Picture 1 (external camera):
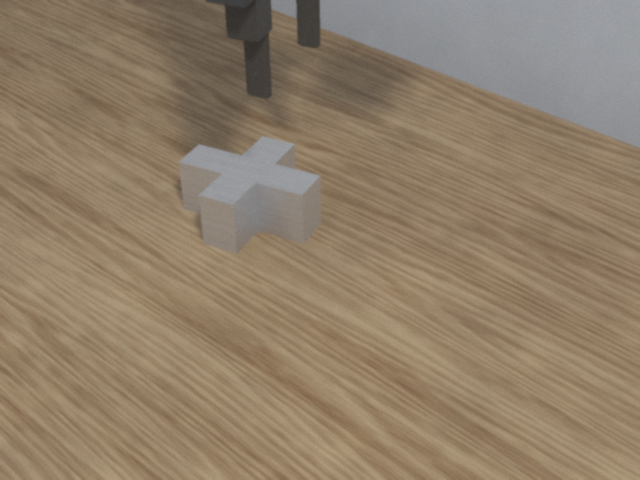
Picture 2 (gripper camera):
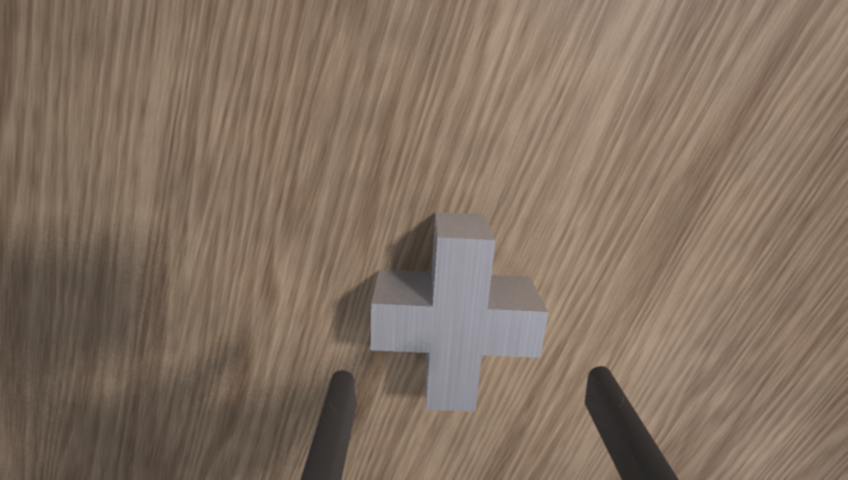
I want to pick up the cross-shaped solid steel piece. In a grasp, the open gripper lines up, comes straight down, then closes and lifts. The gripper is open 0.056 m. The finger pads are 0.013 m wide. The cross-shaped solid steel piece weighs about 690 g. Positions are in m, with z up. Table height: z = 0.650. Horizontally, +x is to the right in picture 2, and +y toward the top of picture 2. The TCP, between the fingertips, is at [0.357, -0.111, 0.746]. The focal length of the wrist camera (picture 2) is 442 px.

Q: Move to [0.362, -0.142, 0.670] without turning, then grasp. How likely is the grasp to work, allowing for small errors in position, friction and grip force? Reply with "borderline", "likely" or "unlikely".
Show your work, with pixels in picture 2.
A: Open fingertips: [397, 329] and [527, 327]
Their height above the table: 0.020 m
Way in: a finger hits the cross-shaped solid steel piece at [538, 354].
Answer: unlikely
